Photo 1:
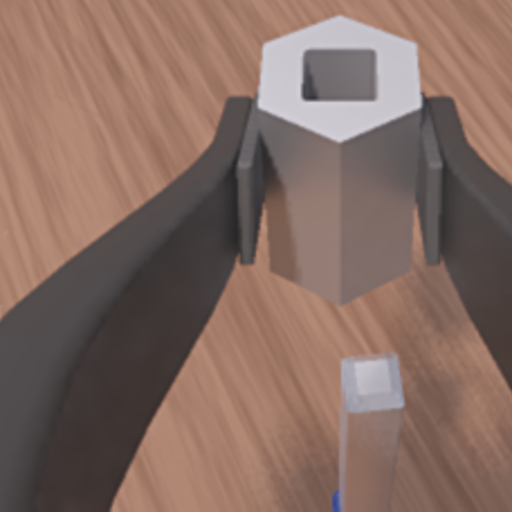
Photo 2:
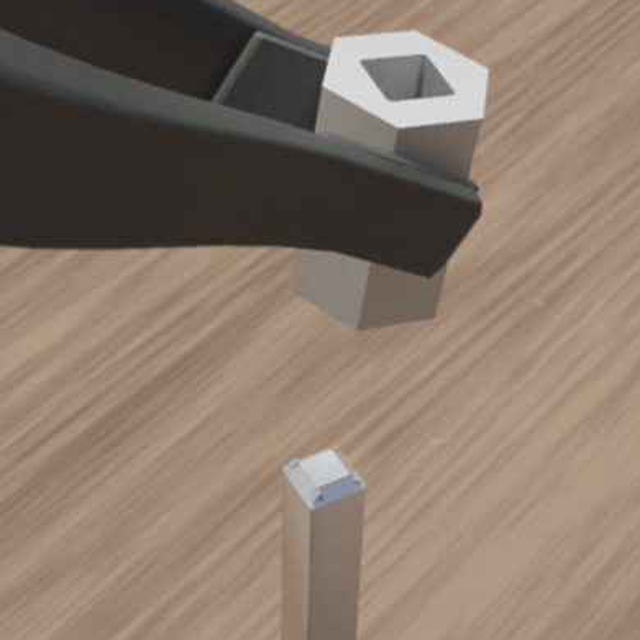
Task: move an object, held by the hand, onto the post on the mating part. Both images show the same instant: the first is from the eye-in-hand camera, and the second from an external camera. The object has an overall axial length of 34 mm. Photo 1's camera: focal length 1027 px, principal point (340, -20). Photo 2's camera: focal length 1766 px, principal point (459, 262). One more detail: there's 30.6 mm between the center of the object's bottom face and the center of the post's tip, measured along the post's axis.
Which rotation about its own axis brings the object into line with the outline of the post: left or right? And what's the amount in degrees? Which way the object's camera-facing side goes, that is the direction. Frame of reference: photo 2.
right, 7°

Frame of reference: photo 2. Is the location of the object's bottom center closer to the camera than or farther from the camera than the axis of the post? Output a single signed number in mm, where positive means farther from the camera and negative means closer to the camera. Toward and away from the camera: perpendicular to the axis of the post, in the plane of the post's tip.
+8.5

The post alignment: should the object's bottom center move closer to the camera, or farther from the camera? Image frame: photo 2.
closer

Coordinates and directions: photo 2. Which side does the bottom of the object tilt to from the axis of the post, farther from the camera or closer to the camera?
closer

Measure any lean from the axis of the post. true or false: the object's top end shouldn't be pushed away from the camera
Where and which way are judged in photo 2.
true

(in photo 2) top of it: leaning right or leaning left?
right

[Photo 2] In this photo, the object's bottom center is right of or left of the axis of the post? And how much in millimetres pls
right, 4.7 mm

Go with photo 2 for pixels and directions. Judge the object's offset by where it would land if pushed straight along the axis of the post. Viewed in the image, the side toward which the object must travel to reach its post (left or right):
Left
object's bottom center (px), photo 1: (340, 239)
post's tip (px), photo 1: (373, 377)
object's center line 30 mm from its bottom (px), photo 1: (339, 95)
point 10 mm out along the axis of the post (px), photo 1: (375, 350)
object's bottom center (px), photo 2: (366, 279)
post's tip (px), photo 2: (324, 468)
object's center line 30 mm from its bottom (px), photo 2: (402, 102)
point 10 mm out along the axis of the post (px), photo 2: (326, 422)
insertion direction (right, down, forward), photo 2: [-0.07, 0.74, 0.67]
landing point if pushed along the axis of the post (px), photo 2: (358, 427)
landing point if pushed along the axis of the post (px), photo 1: (338, 331)

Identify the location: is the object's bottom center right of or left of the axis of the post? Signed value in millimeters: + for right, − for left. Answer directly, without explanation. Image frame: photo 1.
-6.2

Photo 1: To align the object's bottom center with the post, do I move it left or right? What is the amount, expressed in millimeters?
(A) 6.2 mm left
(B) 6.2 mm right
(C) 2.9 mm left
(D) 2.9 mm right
B
